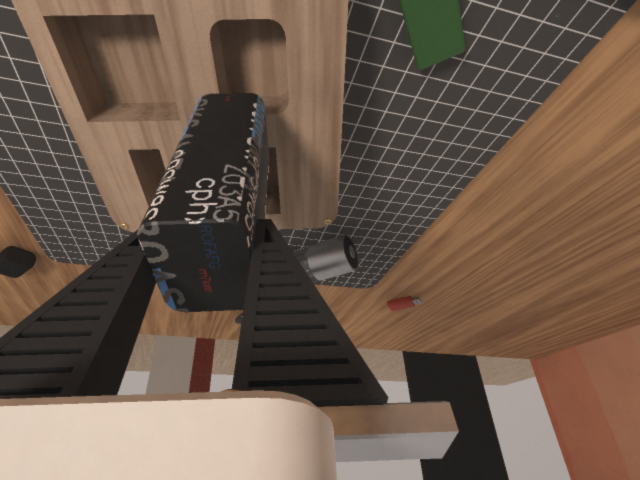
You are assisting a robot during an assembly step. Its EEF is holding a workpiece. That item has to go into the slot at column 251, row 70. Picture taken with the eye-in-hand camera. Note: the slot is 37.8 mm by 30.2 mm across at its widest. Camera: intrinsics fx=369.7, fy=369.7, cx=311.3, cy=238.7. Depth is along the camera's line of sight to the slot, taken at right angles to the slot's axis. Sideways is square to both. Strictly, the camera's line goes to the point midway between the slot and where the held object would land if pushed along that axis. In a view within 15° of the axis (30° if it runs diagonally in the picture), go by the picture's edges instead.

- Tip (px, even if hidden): (235, 133)
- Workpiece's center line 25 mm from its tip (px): (229, 161)
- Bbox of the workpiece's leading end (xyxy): [197, 93, 269, 167]
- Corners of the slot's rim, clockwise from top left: (206, 19), (284, 18), (289, 114), (222, 115)
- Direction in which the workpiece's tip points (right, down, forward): [-0.05, -0.66, 0.75]
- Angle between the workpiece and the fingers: 1°
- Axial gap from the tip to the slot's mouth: 7.8 mm
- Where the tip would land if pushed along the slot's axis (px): (237, 125)
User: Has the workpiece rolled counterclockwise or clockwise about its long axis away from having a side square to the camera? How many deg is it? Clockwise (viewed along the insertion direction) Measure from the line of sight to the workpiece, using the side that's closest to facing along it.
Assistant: 20° counterclockwise
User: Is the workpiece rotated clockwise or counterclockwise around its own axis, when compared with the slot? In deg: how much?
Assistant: 0°
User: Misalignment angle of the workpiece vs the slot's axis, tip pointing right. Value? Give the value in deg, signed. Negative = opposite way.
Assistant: -1
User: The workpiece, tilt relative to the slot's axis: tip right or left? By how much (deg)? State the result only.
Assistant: 1° left
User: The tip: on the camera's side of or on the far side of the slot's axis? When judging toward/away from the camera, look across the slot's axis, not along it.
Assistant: Far side
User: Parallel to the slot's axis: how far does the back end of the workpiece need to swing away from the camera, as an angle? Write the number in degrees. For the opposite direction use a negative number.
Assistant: 0
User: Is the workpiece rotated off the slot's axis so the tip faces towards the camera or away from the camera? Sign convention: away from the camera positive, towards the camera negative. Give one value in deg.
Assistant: 0
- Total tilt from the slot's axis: 1°
